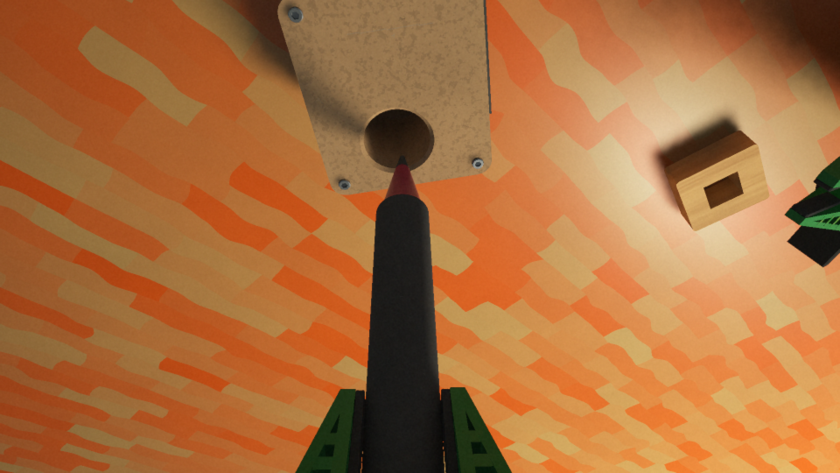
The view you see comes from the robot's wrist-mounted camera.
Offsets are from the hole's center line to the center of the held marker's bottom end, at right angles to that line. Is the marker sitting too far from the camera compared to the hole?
Yes
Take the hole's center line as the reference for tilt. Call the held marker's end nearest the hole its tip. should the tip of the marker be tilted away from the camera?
yes
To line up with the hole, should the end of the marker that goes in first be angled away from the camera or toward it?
away
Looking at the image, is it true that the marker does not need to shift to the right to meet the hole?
Yes
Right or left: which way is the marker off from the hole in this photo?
It's off to the right.
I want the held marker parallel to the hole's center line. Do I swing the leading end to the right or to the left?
Left
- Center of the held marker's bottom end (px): [402, 157]
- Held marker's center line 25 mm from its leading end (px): [402, 199]
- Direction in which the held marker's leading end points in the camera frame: [-0.03, -0.68, 0.73]
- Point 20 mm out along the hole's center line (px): [399, 172]
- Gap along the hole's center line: 1.7 mm
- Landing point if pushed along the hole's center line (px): [402, 154]
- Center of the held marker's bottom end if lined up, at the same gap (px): [397, 144]
